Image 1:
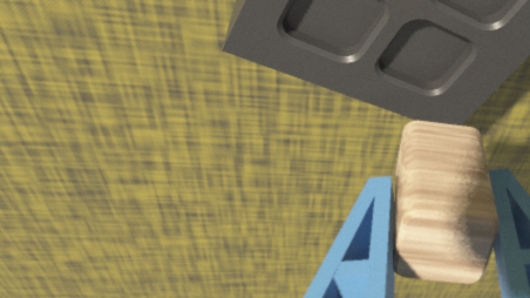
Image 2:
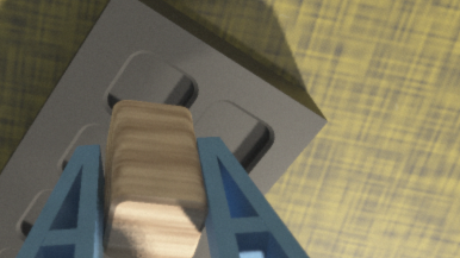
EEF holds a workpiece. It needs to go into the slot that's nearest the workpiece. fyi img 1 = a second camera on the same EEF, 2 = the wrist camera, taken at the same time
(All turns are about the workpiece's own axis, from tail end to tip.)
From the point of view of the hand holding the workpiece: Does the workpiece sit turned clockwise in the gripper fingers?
Yes

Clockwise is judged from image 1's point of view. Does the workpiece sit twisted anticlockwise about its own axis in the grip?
No
